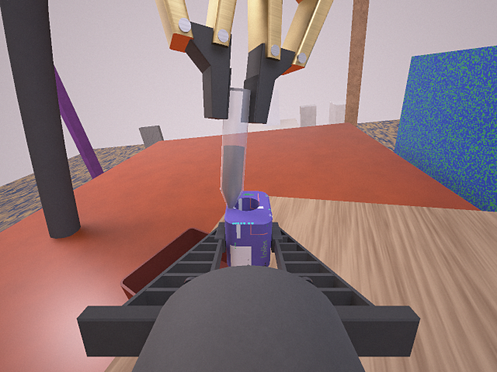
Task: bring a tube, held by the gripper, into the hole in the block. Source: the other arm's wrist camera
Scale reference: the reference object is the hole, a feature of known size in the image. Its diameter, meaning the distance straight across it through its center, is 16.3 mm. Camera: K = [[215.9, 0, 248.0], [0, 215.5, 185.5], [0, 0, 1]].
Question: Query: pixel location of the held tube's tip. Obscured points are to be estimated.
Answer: [230, 208]
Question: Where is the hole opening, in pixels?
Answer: [246, 203]
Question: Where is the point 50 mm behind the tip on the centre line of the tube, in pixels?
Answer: [235, 119]
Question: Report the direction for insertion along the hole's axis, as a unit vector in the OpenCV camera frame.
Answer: [0.00, 0.91, 0.42]
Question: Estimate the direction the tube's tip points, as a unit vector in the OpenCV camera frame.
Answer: [-0.08, 0.95, 0.31]
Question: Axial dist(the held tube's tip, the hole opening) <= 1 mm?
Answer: yes
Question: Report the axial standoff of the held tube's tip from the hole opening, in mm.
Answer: 0.3 mm
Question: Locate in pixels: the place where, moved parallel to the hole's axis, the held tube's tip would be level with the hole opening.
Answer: [230, 209]
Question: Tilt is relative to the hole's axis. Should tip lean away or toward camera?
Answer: away
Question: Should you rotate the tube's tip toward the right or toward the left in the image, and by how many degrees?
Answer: Toward the right, 5°
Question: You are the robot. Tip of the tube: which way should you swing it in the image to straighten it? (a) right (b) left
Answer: a
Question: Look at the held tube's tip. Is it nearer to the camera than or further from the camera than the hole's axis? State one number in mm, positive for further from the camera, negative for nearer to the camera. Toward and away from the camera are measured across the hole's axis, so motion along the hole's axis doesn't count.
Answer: -5.7
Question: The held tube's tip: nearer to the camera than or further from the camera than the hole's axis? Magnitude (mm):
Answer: nearer, 5.7 mm
